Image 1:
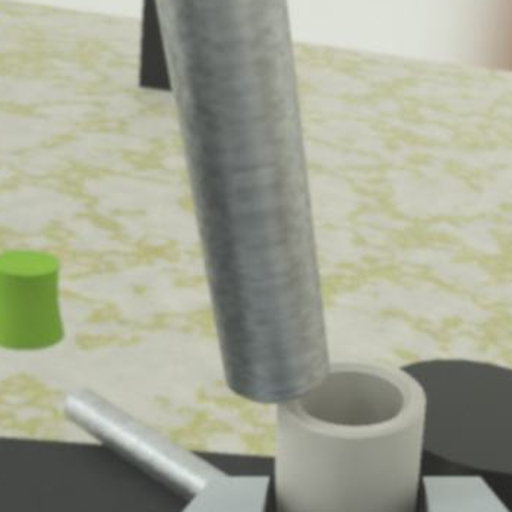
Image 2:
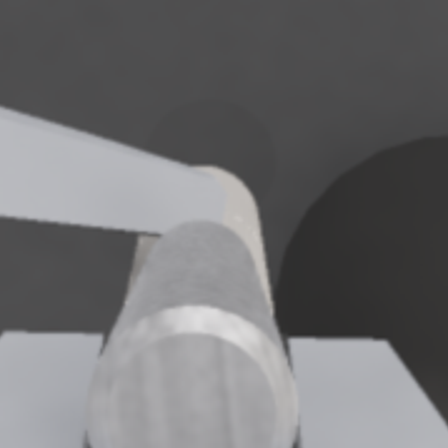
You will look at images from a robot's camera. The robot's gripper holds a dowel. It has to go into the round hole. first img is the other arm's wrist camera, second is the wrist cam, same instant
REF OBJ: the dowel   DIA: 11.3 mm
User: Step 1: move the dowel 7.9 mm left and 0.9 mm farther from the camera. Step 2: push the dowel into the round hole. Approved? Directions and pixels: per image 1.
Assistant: Not yet. That move goes the wrong way. Swing the dowel's rear end 8 deg right, pivoting on its tip. Move the dowel 7.9 mm right and 0.9 mm farther from the camera. Then slide it straight in.
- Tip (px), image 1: (279, 380)
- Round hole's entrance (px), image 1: (351, 392)
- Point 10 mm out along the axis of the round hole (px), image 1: (355, 311)
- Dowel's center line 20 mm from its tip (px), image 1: (253, 208)
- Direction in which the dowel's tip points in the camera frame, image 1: [0.07, 0.86, 0.51]
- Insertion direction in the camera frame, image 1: [-0.06, 0.87, 0.49]
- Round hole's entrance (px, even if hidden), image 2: (197, 344)
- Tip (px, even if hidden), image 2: (200, 274)
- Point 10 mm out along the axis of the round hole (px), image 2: (196, 371)
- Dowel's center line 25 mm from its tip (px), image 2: (198, 299)
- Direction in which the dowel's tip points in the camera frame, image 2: [-0.06, 0.00, 1.00]
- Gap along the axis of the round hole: 1.8 mm
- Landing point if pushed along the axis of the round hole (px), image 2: (200, 270)
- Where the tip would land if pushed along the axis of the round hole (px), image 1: (278, 394)
